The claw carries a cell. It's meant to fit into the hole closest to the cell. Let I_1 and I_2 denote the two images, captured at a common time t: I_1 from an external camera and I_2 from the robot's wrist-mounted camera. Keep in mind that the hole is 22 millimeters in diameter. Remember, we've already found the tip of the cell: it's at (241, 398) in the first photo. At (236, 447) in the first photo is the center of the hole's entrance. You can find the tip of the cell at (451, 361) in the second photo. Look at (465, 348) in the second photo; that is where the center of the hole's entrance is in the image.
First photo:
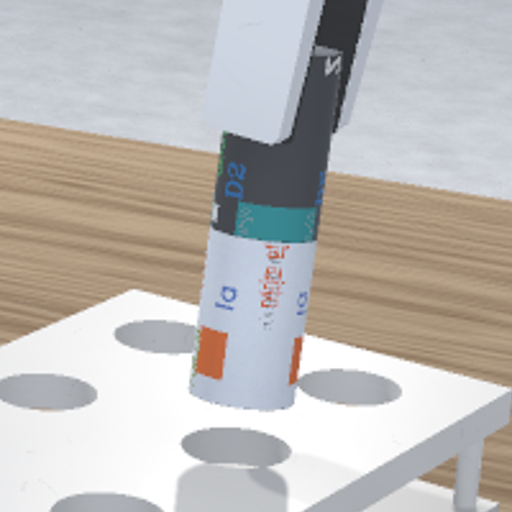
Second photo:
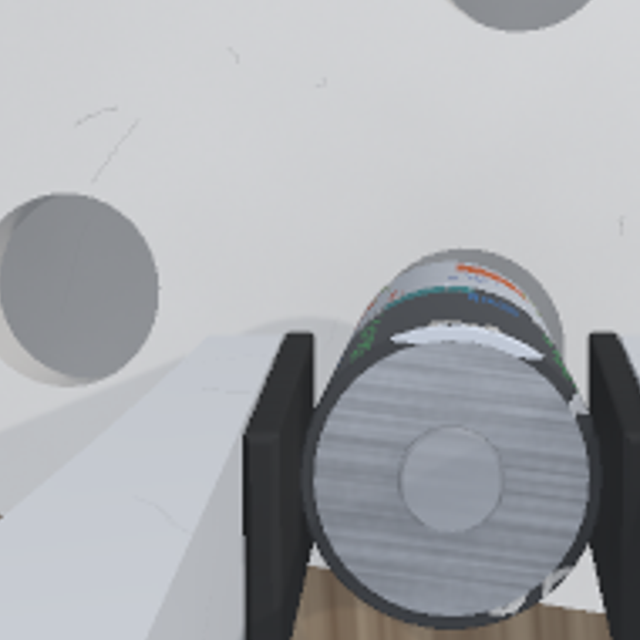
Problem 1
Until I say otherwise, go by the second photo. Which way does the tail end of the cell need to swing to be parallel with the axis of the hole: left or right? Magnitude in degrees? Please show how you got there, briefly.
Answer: Leading end at (451, 361)
50 mm back along its center line: (451, 434)
If it were straight, that would be at (360, 435)
The difference has a component of 90.1 px right
At about 12.48 px/mm, that's 90.1 / 12.48 = 7.2 mm
Its tail end leans asin(7.2 / 50) = 8° that way, so its leading end points left
=> Left, 8°
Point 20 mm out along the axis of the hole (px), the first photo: (244, 353)
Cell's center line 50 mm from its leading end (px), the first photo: (274, 148)
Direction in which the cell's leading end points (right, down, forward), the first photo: [-0.10, 0.97, 0.24]
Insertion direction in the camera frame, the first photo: [-0.04, 0.93, 0.36]
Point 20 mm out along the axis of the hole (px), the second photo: (437, 370)
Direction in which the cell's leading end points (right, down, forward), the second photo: [0.00, 0.00, 1.00]
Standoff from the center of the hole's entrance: 10.6 mm
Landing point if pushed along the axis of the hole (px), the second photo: (465, 349)
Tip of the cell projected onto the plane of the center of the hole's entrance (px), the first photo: (236, 447)

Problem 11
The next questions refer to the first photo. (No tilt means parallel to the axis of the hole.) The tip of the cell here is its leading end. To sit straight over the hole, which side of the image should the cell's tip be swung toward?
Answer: Right

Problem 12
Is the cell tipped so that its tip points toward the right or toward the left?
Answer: Its tip points toward the left.
